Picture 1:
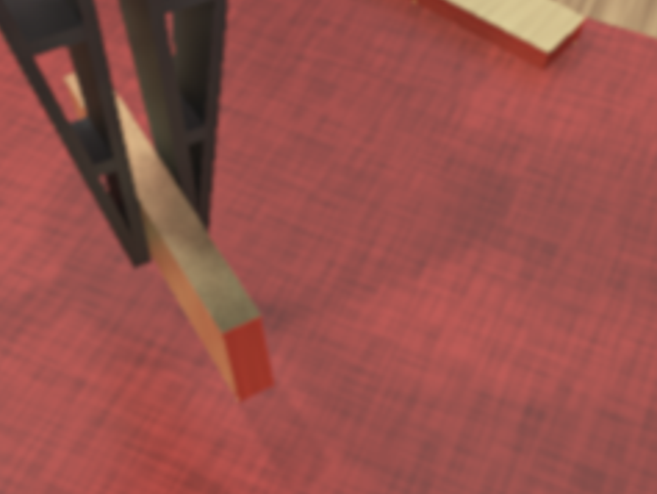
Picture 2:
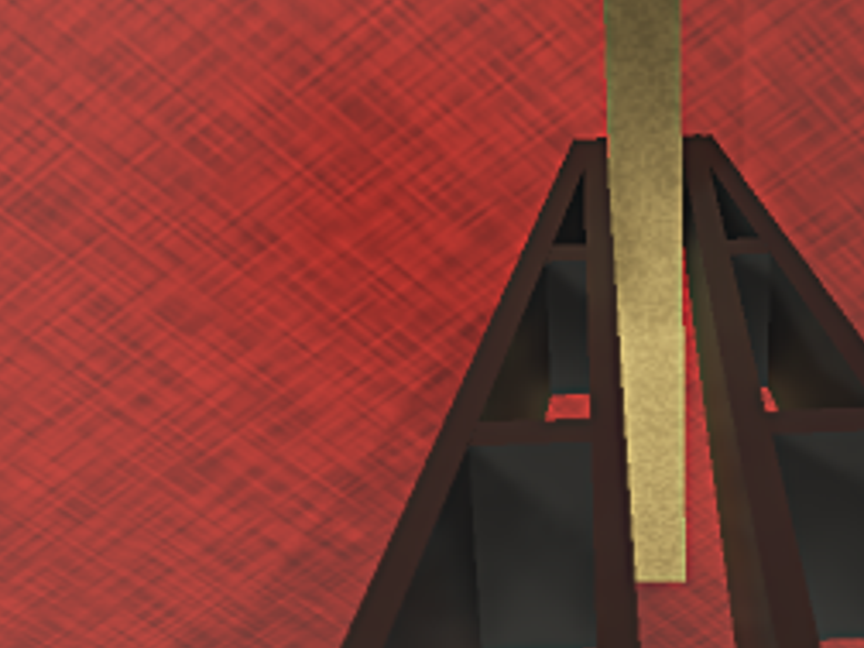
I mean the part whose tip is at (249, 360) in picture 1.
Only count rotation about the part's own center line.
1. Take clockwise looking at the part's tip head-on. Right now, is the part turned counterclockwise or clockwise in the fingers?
Counterclockwise
